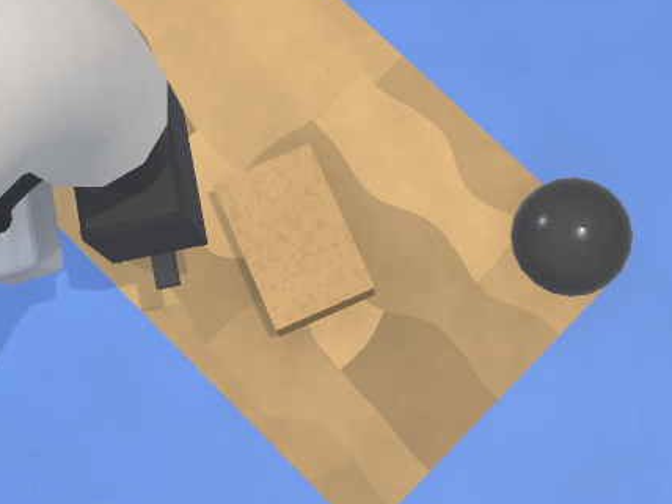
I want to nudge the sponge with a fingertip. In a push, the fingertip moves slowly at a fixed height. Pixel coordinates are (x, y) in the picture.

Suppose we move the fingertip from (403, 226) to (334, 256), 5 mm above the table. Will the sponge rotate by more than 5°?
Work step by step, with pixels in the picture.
In the picture, it goes mostly left.
The center of mass is at (294, 240).
The push's line passes below the center of mass.
Pushing left, below the center of mass, turns it clockwise.
Answer: Yes
